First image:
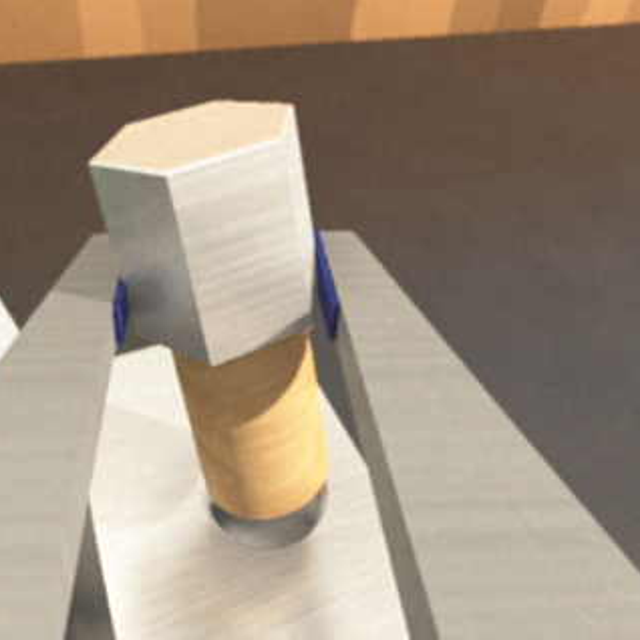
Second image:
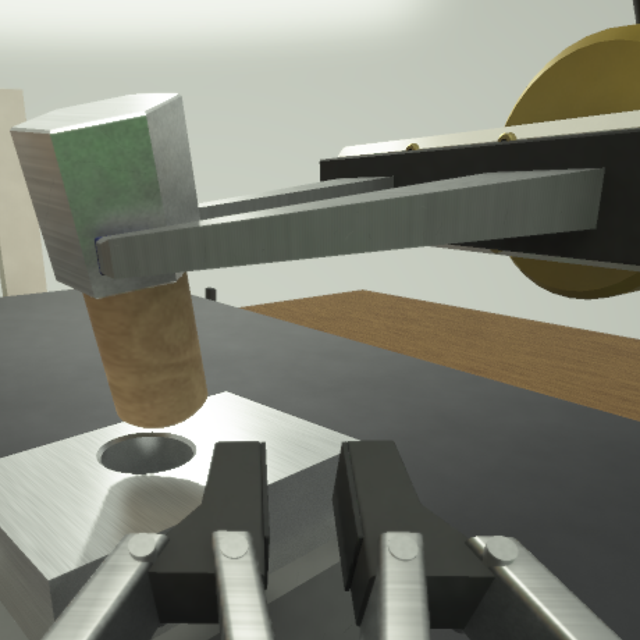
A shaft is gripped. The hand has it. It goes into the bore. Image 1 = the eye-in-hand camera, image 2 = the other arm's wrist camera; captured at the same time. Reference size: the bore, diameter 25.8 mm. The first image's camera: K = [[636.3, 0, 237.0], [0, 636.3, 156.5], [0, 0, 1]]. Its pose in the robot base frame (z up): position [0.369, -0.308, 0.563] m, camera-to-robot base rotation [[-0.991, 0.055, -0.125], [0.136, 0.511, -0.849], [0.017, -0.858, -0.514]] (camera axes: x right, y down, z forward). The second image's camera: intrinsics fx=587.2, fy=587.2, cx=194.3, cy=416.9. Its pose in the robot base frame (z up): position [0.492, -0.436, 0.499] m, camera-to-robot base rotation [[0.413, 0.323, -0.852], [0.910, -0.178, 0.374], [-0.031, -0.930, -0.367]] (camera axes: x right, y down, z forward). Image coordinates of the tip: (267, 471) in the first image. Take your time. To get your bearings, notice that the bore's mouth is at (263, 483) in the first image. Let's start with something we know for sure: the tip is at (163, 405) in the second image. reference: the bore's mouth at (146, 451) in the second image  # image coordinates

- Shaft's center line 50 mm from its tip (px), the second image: (121, 223)
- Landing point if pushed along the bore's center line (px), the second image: (165, 448)
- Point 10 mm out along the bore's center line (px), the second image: (144, 417)

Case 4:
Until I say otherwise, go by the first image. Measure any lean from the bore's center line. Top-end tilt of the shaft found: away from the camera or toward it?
The top end is tilted 10° away from the camera.

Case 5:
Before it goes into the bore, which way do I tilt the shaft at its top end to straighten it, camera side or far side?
Camera side

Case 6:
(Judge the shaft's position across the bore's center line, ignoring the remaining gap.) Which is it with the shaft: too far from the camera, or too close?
Too close to the camera, 5 mm.

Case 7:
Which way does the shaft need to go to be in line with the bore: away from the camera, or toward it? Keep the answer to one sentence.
It needs to go away from the camera.
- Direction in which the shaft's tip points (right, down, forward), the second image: [0.16, 0.80, 0.58]

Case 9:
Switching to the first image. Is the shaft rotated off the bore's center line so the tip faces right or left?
Right
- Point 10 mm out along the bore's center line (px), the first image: (265, 455)
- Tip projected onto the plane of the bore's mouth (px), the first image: (264, 507)
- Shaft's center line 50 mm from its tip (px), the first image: (221, 254)

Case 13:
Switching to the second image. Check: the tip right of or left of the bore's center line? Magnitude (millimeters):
Right, 5 mm

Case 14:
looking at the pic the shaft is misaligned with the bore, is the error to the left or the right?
to the right

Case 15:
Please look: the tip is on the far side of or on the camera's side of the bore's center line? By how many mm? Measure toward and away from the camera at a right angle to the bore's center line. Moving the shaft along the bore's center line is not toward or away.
Far side, 1 mm
